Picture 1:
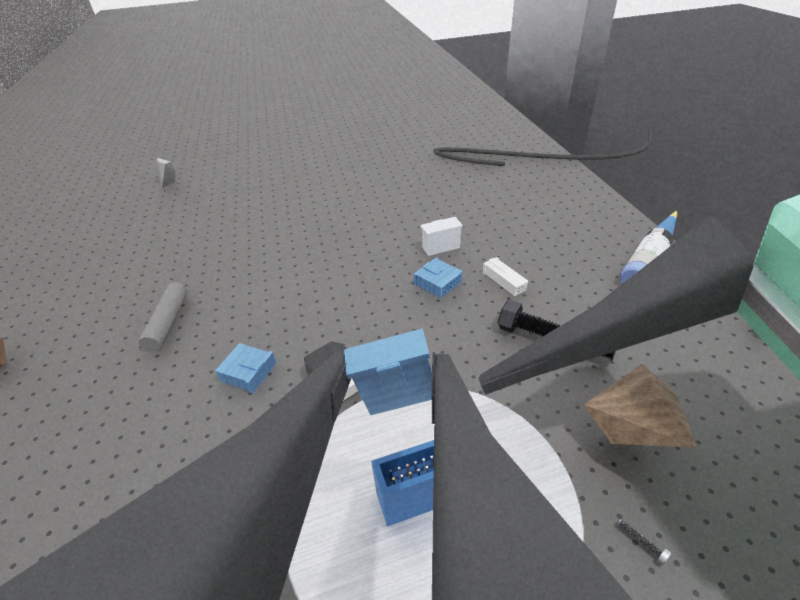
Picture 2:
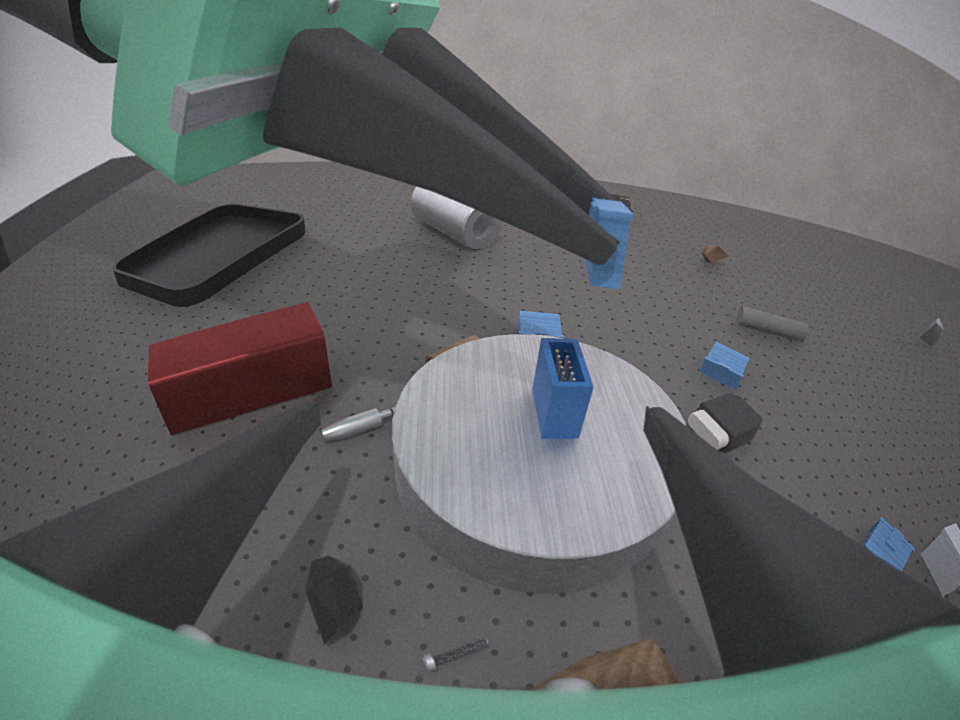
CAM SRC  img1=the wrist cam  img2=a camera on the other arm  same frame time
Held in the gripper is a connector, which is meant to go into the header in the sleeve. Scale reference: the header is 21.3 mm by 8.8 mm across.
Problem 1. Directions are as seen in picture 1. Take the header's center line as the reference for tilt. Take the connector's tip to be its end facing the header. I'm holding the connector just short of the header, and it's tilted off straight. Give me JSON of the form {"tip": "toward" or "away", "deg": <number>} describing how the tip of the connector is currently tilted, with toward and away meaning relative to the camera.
{"tip": "away", "deg": 3}
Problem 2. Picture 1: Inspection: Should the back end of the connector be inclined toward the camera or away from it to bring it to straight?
The back end should be inclined 3° away from the camera.
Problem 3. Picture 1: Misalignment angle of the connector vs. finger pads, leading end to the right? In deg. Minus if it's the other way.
10
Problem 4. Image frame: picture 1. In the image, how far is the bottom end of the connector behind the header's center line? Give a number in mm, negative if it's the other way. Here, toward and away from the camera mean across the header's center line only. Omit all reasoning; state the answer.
5.2
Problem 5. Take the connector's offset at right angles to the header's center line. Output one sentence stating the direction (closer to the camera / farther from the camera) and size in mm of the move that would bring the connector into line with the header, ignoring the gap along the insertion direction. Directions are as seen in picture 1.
Move it 5.2 mm closer to the camera.
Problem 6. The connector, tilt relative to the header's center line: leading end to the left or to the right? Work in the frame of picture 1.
Right
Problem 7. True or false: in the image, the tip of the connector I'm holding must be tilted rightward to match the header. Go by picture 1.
False
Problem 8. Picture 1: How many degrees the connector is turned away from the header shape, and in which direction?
11° clockwise
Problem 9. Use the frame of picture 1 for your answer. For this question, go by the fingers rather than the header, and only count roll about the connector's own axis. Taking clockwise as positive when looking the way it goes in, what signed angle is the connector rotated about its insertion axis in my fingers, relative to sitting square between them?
-12°
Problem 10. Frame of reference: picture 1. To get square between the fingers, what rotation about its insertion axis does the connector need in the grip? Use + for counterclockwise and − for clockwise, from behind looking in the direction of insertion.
-12°
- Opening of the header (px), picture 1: (412, 465)
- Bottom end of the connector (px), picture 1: (402, 395)
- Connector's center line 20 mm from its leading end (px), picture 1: (386, 355)
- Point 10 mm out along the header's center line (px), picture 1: (412, 449)
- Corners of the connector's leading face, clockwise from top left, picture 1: (367, 393), (433, 375), (439, 398), (370, 416)
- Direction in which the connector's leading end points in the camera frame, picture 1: [0.23, 0.68, 0.70]
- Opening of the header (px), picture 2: (566, 360)
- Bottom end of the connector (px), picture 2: (601, 276)
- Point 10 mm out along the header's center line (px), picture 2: (571, 336)
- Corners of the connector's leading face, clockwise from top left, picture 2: (585, 265), (611, 269), (619, 289), (590, 286)
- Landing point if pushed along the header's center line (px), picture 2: (582, 360)
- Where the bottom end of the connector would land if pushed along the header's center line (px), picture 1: (406, 451)
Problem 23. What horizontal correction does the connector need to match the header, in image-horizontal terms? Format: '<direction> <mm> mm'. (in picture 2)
left 5.1 mm
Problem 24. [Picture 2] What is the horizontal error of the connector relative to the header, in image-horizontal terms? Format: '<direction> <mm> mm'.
right 5.1 mm
